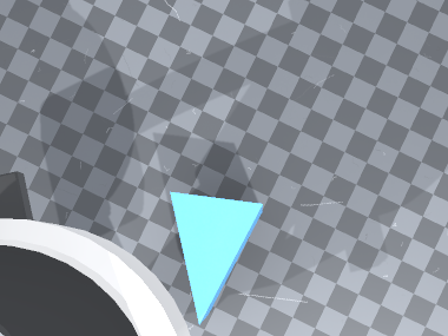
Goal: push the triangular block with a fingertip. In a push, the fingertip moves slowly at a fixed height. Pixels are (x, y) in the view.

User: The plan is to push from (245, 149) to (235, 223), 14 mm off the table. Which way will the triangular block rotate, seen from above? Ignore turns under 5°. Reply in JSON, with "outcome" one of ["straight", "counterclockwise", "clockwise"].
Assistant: {"outcome": "clockwise"}

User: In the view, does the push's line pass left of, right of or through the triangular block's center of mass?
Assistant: Right of it

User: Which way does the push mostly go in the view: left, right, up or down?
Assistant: down
